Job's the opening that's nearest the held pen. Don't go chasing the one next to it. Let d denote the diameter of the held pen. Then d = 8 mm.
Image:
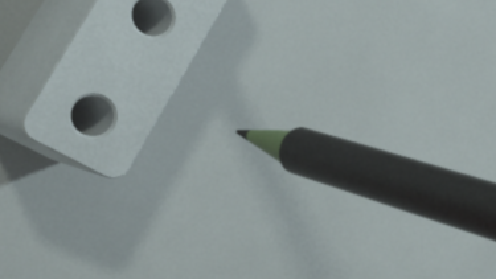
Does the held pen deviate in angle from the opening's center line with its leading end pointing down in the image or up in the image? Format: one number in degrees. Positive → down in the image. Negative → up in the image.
-4
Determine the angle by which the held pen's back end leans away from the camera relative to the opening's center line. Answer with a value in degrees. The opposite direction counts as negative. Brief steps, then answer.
If it were straight, the held pen would be seen about 25° from end-on
It's seen about 36° from end-on
Its back end leans 36 - 25 = 11° away from the camera, so its leading end points towards the camera
So: +11
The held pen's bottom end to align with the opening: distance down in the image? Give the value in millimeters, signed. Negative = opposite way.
+2.3
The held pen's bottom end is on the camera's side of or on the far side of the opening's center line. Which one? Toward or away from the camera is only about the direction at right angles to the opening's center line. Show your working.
Leading end at (237,131), opening at (93,116)
Gap along the axis ≈ 65.2 mm
Pushed straight in, it lands at (112,109)
Its miss has a component of 17.1 px away from the camera
Scale that way ≈ 4.71 px/mm
Offset = 17.1 / 4.71 = 3.6 mm
So: far side
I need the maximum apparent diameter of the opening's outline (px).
43
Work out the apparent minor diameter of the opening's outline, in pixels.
41
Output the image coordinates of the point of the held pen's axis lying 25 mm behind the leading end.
(328,159)
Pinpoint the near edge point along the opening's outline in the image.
(72,112)
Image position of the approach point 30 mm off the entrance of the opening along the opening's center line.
(142,125)
